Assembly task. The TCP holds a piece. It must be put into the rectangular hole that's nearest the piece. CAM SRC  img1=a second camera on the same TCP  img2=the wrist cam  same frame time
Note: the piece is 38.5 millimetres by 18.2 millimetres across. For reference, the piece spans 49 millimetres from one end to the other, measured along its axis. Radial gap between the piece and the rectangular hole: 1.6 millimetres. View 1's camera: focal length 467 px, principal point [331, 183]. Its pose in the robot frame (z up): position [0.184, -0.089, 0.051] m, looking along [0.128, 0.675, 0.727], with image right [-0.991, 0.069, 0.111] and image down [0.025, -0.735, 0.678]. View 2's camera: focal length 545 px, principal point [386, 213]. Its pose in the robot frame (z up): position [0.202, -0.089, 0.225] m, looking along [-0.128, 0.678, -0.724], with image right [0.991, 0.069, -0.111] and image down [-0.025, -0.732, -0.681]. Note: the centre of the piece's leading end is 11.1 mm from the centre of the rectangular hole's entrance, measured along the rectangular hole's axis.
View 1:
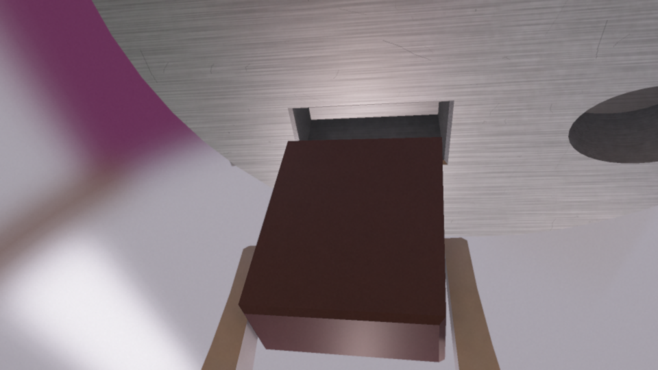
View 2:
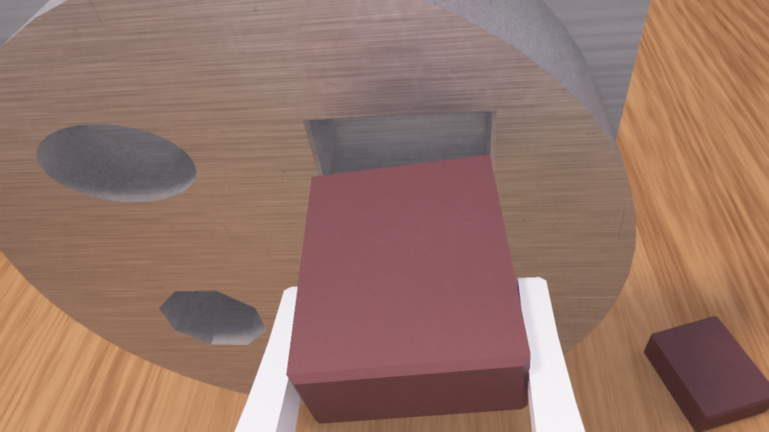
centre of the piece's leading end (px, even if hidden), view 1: [366, 161]
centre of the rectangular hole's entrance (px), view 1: [371, 137]
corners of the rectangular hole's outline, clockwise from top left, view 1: [291, 110], [450, 103], [444, 162], [304, 166]
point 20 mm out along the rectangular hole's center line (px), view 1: [370, 190]
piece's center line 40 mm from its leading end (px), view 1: [348, 298]
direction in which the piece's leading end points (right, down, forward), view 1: [0.14, -0.73, 0.66]
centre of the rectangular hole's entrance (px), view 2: [402, 154]
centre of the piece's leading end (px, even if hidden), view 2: [404, 191]
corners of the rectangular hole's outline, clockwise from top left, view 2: [307, 122], [492, 114], [489, 184], [325, 189]
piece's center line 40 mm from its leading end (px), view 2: [411, 350]
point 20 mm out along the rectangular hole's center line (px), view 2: [397, 216]
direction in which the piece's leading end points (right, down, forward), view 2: [-0.01, -0.73, 0.68]
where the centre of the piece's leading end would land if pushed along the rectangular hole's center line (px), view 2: [407, 159]
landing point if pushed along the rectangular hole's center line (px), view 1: [367, 133]
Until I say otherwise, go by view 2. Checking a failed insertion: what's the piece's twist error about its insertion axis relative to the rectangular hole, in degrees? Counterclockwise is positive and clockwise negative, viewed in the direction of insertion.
3°
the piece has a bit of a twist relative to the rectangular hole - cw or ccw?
ccw
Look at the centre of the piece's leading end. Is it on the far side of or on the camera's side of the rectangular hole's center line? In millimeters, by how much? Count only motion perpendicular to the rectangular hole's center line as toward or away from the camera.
far side, 1 mm
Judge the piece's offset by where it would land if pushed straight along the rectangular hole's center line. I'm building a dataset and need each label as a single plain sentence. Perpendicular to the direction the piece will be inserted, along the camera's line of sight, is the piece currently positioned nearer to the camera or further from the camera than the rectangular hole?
It is positioned further from the camera.
